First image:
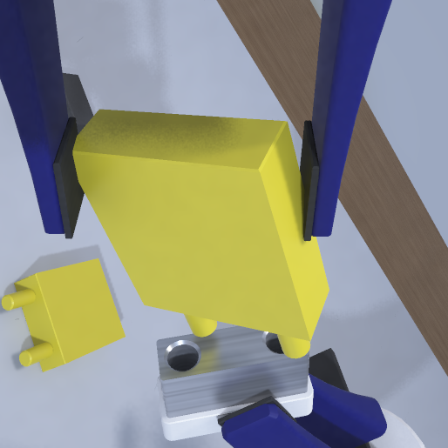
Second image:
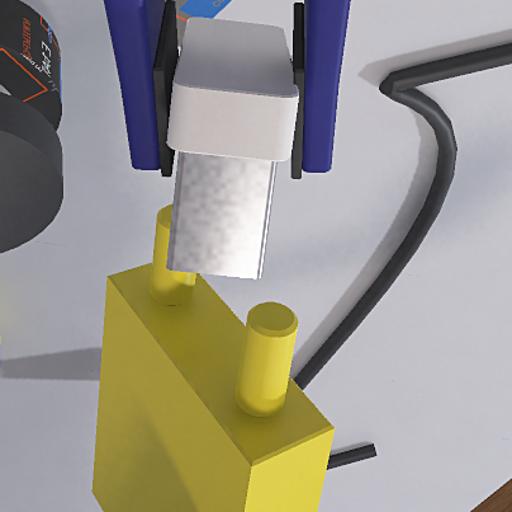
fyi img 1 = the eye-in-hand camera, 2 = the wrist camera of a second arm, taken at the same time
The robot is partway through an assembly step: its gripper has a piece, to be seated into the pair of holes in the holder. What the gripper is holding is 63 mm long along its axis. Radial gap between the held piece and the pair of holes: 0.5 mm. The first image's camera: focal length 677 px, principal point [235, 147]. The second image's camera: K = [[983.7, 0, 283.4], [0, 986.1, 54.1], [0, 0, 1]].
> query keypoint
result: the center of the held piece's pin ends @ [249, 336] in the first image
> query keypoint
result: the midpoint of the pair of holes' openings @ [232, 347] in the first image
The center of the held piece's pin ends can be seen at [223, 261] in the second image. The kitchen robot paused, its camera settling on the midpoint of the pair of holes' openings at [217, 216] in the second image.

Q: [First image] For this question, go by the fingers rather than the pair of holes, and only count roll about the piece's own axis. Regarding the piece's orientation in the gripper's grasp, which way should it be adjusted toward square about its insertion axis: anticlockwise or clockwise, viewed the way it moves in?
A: Anticlockwise
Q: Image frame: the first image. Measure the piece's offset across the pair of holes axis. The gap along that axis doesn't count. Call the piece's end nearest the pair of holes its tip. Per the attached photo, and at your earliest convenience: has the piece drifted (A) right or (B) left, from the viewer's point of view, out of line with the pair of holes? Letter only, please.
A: A
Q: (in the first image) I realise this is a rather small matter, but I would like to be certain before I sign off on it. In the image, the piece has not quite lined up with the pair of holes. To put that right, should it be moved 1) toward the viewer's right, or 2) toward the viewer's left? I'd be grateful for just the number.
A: 2
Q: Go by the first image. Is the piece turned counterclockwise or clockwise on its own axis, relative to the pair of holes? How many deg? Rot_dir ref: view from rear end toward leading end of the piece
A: clockwise, 34°
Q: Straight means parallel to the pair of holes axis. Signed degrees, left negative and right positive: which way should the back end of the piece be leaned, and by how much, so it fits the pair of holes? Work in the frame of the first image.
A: +12°
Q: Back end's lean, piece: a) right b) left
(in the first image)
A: b
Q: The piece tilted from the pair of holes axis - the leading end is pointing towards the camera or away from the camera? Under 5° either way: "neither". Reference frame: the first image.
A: neither
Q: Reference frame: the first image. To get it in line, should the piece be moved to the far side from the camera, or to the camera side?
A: To the far side from the camera, 0.9 mm.
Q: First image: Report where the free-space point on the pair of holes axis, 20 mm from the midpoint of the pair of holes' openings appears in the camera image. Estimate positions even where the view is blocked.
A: [228, 292]
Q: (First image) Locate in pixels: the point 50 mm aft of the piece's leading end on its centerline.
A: [190, 187]
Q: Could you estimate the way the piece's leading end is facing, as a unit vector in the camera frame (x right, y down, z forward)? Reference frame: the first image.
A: [0.24, 0.75, 0.61]
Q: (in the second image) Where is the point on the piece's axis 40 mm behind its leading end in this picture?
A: [196, 469]
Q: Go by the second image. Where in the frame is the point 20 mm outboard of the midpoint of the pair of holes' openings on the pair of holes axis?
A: [201, 343]
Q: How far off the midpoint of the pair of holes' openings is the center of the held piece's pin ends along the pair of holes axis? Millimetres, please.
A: 4.9 mm
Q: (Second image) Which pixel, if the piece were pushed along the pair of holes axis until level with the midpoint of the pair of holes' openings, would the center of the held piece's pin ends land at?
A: [227, 229]
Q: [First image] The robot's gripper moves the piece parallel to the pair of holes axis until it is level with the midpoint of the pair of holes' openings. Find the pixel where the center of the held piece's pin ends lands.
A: [249, 349]
